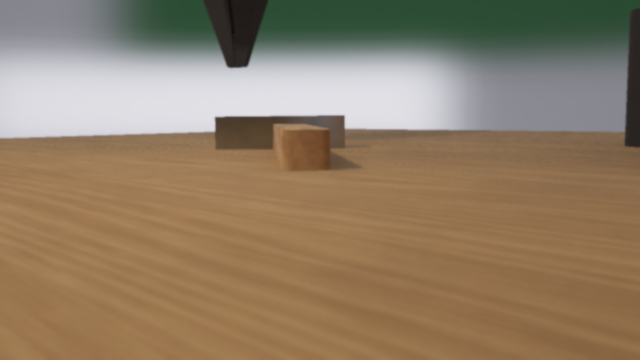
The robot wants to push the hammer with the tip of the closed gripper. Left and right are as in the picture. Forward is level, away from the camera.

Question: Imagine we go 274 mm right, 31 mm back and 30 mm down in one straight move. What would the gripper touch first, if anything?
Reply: Nothing
